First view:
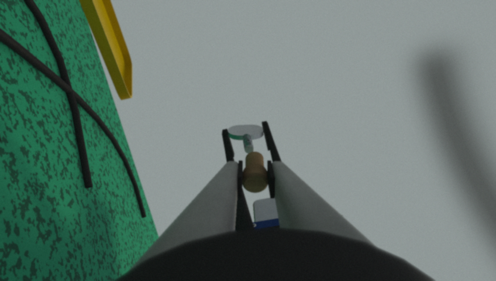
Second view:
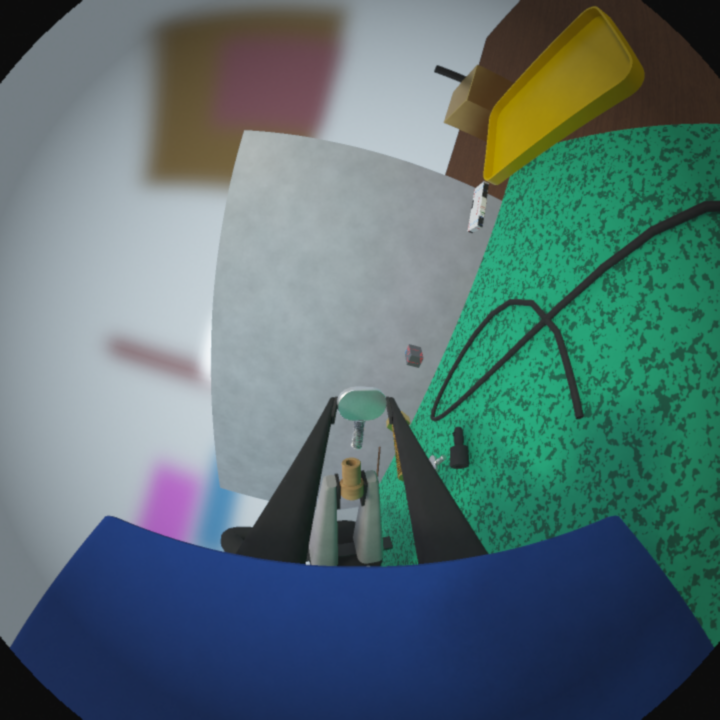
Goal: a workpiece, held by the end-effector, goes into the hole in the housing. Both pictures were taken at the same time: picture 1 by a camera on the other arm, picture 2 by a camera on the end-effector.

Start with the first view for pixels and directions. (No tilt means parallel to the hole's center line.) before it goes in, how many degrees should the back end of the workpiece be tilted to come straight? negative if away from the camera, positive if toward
+5°
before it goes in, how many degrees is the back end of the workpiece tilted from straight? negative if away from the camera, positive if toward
-5°
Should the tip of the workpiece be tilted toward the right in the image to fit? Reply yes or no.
no
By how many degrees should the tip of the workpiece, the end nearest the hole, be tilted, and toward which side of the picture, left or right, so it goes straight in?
5° to the left
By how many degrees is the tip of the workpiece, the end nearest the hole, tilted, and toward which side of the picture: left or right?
5° to the right
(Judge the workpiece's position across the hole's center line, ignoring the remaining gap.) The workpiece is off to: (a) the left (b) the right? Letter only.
a
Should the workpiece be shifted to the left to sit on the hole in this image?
No
